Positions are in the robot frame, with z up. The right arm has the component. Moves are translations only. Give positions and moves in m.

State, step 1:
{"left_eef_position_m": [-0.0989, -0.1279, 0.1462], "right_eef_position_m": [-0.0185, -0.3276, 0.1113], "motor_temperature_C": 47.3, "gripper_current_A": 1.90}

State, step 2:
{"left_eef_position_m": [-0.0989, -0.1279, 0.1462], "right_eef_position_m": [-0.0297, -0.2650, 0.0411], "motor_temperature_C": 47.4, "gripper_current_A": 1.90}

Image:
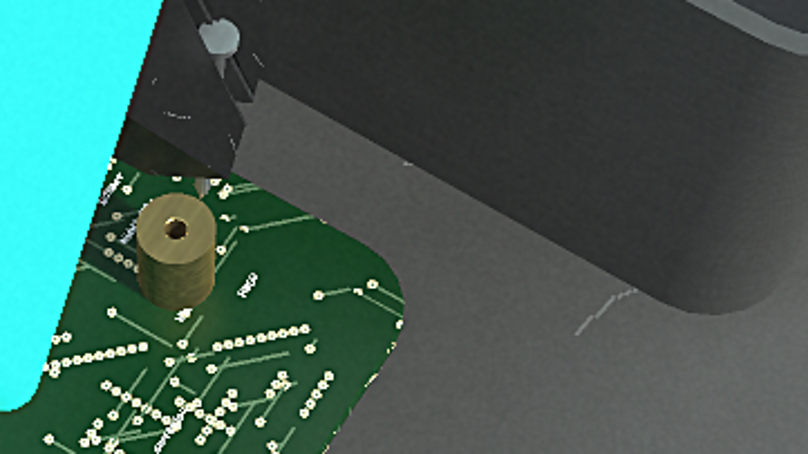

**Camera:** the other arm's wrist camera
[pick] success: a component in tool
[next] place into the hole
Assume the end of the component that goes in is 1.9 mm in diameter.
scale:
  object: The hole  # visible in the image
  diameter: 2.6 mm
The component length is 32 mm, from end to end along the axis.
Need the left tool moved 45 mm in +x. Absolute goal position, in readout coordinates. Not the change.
[-0.0539, -0.1279, 0.1462]
